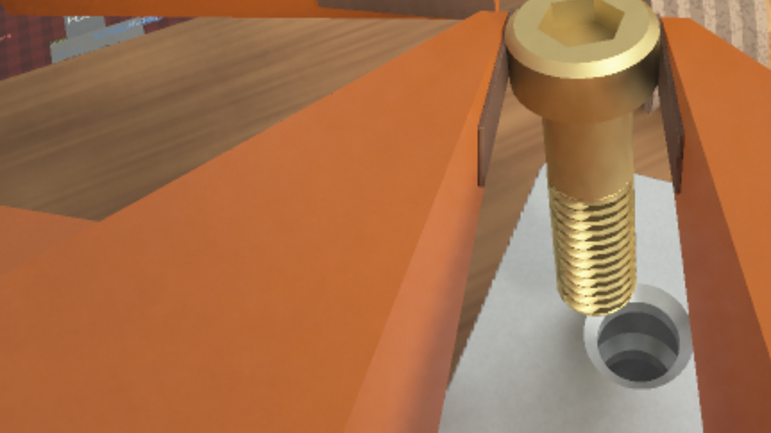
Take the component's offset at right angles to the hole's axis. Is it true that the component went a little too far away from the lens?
Yes
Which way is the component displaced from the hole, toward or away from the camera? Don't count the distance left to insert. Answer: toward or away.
away
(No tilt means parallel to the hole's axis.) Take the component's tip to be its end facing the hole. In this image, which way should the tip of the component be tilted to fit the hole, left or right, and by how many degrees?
Left, 3.2 degrees
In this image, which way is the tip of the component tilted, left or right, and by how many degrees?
Right, 3.2 degrees
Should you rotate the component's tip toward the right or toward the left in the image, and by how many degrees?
Toward the left, 3.2°
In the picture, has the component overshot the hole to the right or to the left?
It has overshot to the left.
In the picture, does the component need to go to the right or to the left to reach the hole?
It needs to go to the right.
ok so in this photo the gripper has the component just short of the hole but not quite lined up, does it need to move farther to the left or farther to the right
farther to the right
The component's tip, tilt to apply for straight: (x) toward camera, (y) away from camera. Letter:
y
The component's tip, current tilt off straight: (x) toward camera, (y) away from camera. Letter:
x
